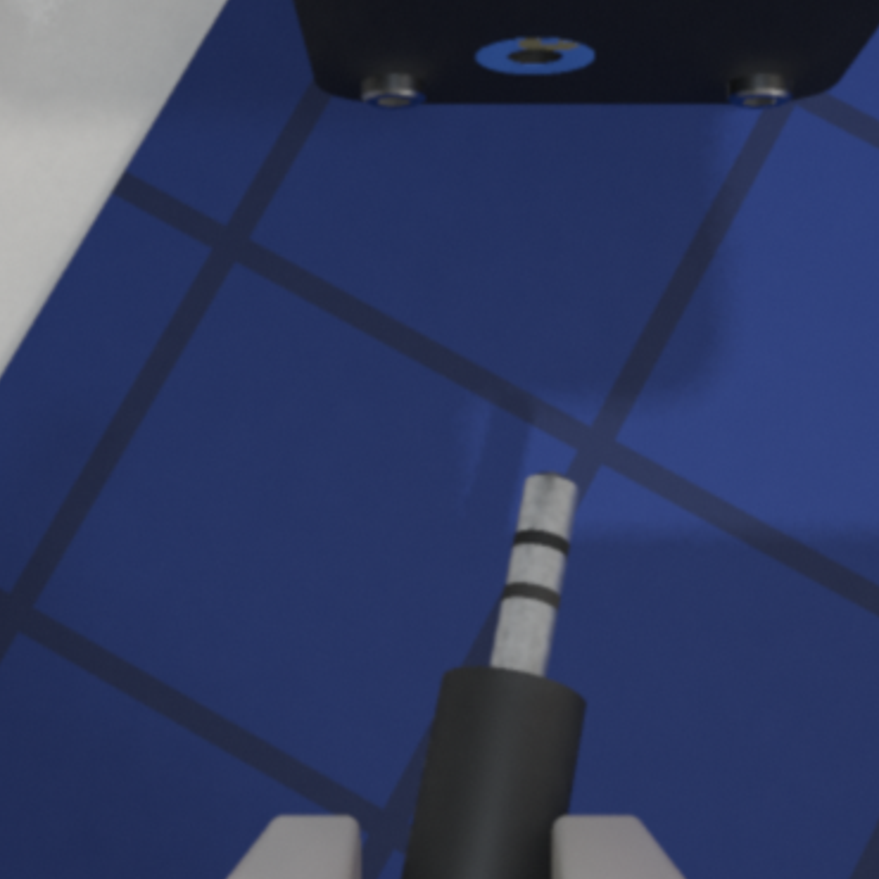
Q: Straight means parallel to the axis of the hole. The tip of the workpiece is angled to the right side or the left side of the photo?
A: It is angled to the right side.

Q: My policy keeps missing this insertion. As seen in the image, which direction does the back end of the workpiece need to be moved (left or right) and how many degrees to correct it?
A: Right, 10 degrees

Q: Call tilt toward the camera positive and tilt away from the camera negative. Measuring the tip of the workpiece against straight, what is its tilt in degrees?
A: -19°

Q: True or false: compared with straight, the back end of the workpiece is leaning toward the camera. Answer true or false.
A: true

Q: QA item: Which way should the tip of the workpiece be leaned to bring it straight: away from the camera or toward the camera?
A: The tip should be leaned 19° toward the camera.

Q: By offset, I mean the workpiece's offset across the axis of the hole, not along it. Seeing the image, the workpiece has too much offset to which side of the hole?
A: The right

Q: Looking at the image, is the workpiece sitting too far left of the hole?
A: No
